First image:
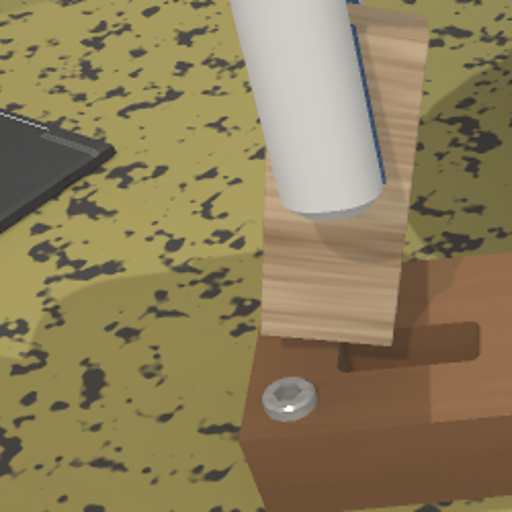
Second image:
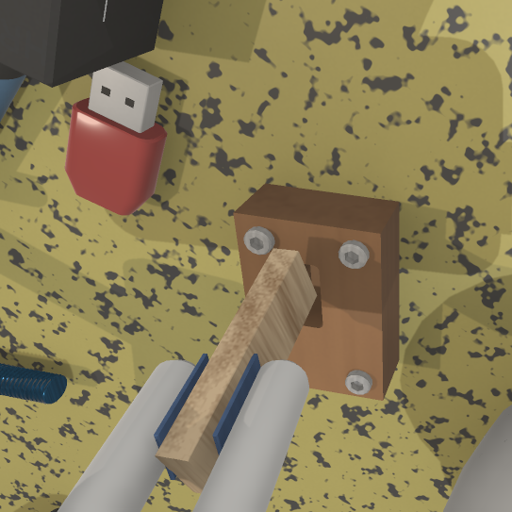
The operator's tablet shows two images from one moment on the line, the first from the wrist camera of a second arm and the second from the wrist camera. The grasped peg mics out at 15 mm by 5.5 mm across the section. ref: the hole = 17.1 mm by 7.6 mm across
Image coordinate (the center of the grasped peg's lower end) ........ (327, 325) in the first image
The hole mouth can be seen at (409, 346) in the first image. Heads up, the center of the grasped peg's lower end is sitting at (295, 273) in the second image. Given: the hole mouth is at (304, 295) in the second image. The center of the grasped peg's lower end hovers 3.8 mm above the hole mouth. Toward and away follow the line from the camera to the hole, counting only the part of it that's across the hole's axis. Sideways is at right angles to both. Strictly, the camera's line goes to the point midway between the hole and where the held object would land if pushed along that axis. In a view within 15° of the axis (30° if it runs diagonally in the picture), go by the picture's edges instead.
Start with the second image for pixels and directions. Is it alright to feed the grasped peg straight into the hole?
No. Tilt the grasped peg's tail end 8° to the left and 15° nearer to the camera, pivoting on its leading end. Turn it 4° clockwise, as seen from its tail end. Move the grasped peg 4.3 mm to the right and 8.0 mm further from the camera. Then guide it straight in.
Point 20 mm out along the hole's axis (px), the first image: (374, 205)
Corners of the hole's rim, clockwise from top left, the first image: (341, 333), (480, 320), (479, 360), (336, 373)
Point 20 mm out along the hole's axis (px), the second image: (257, 364)
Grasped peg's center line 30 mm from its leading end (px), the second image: (220, 420)
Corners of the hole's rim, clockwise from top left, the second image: (284, 261), (318, 266), (323, 328), (291, 323)
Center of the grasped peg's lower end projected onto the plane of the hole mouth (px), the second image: (304, 262)
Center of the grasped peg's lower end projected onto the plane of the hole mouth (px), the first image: (335, 350)
